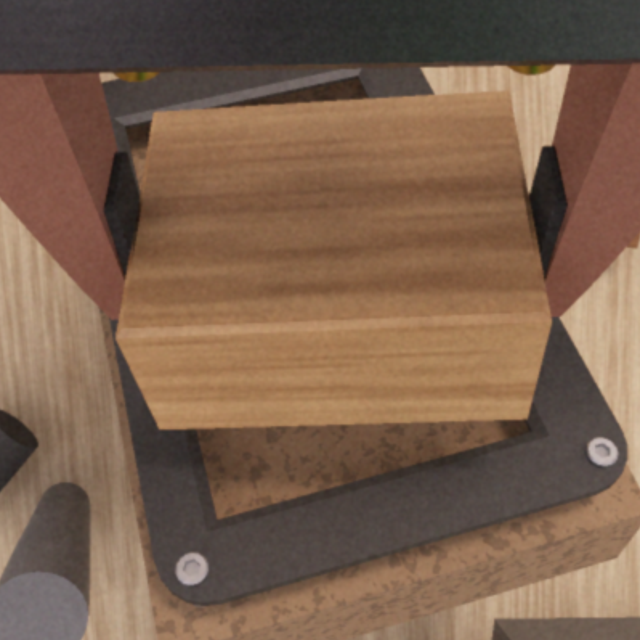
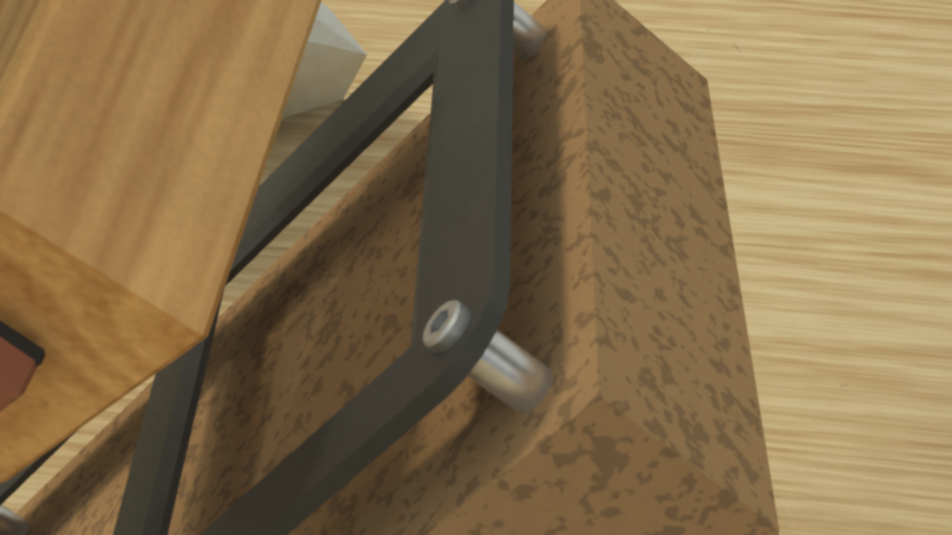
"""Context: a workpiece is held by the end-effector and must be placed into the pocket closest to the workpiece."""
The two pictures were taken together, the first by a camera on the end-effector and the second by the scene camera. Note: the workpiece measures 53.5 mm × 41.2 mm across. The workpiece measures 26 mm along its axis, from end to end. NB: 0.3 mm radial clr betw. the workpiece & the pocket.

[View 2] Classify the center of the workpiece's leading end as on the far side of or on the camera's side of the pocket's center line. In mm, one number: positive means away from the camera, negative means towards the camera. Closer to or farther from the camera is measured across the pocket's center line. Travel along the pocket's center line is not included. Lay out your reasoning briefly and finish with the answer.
View 2: leading end at (172, 221), pocket at (292, 305)
View 1: leading end at (339, 312), pocket at (340, 366)
Let g be the gap along the axis, d the offset away from view 2's camera, and s the offset downward in view 2
s ≈ 0.2 mm
In view 2 it looks 15.8 mm out along the axis: 0.95 g + 0.31 d = 15.8
In view 1 it looks -0.3 mm across the axis (right is positive): 0.64 d - 0.77 s = -0.3
Solving: g = 16.7 mm, d = -0.2 mm
=> -0.2

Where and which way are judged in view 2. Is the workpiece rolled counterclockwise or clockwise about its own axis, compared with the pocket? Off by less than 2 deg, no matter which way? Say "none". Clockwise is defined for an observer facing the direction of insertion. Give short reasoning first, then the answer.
Across its leading end, its midline runs from (100, 413) to (232, 59)
Matched to the pocket, that would run from (142, 377) to (196, 95)
So it's rolled about 17° clockwise
=> clockwise

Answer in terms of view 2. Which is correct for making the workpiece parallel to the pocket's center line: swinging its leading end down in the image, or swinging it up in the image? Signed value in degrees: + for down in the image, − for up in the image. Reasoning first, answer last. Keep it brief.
Leading end at (172, 221)
20 mm back along its center line: (13, 120)
If it were straight, that would be at (17, 112)
The difference has a component of 8.7 px down in the image
At about 9.67 px/mm, that's 8.7 / 9.67 = 0.9 mm
Its tail end leans asin(0.9 / 20) = 3° that way, so its leading end points up in the image
=> +3

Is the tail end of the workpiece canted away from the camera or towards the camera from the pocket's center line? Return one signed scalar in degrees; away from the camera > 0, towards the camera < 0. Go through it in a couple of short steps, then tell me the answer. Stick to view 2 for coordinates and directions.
Leading end at (172, 221)
20 mm back along its center line: (13, 120)
If it were straight, that would be at (17, 112)
The difference has a component of 1.0 px towards the camera
At about 1.35 px/mm, that's 1.0 / 1.35 = 0.7 mm
Its tail end leans asin(0.7 / 20) = 2° that way, so its leading end points away from the camera
=> -2
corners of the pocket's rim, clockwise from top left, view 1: (168, 310), (442, 243), (533, 428), (216, 517)
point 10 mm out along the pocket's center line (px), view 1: (340, 334)
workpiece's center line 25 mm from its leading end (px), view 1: (328, 206)
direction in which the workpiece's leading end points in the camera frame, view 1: [0.09, 0.57, 0.81]
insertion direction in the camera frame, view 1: [0.04, 0.57, 0.82]
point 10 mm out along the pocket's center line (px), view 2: (221, 255)
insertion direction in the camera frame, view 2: [0.74, 0.56, 0.37]
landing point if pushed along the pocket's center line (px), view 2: (292, 307)
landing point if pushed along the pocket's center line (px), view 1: (339, 366)
